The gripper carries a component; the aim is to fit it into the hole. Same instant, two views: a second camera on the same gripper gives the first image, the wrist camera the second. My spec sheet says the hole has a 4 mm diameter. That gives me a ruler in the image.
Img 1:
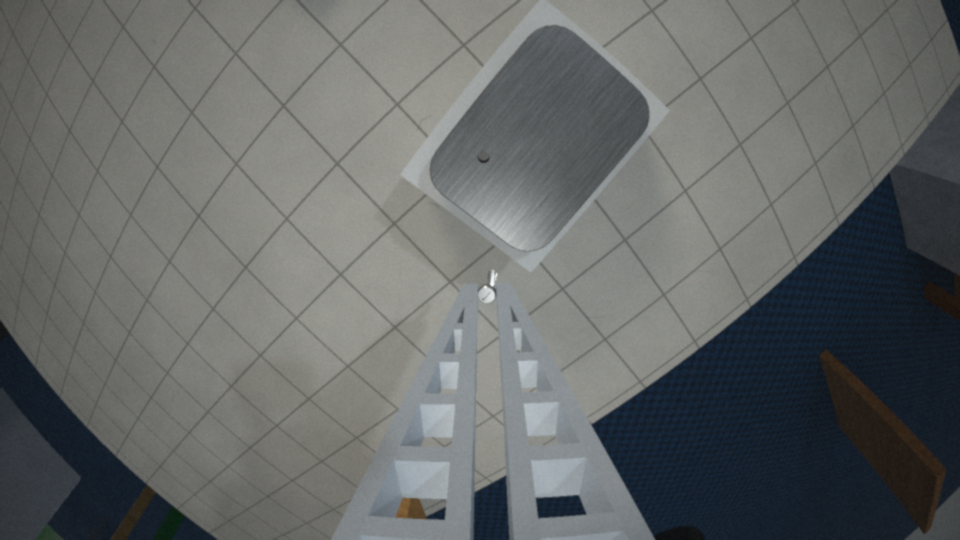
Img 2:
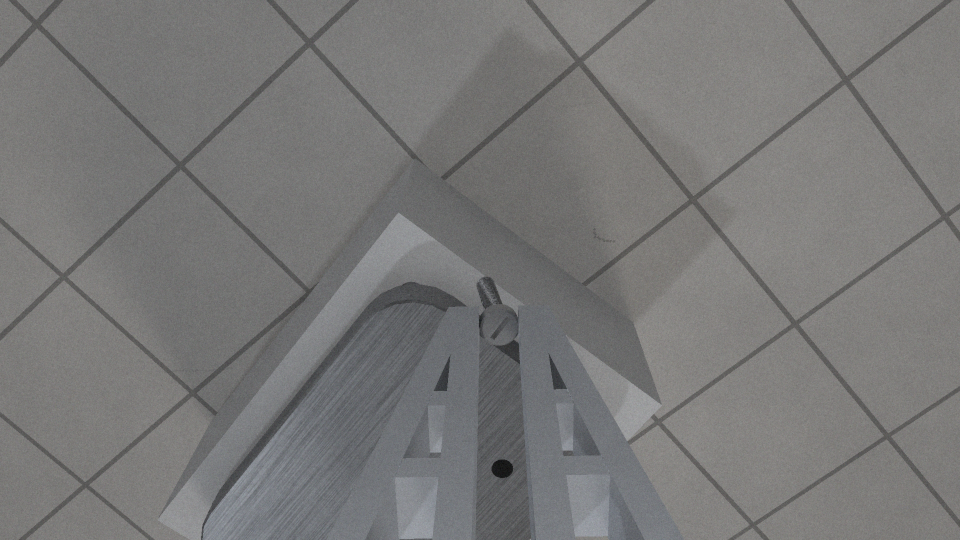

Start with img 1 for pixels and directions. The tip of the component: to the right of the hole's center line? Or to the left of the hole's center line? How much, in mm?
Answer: Right, 3.0 mm
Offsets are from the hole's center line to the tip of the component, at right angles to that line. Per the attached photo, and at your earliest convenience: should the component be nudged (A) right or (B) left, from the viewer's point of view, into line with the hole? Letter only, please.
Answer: B
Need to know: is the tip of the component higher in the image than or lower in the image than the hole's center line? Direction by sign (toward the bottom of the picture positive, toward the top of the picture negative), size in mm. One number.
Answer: 38.6
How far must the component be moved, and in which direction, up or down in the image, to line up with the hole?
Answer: 38.6 mm up
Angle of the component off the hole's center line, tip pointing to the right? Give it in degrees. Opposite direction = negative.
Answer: 7.2
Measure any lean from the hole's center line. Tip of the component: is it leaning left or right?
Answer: Right.
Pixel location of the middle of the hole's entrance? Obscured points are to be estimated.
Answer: (483, 157)
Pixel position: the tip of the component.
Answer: (492, 273)
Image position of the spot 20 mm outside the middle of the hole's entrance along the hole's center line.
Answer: (483, 165)
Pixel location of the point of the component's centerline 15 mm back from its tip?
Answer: (487, 292)
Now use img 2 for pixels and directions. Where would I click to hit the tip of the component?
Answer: (485, 284)
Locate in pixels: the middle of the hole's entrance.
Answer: (502, 468)
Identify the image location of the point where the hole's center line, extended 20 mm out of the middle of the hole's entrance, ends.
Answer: (503, 538)
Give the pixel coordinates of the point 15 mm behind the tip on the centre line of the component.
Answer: (498, 322)
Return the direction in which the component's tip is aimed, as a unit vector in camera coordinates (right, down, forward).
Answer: [-0.12, -0.35, 0.93]
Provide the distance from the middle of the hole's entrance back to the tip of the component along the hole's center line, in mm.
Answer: 6.7 mm
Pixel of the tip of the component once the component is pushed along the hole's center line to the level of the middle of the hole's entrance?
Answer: (485, 269)
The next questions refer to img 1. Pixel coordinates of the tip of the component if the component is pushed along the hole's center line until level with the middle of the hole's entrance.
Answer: (491, 266)
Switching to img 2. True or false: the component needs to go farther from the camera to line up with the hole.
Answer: True
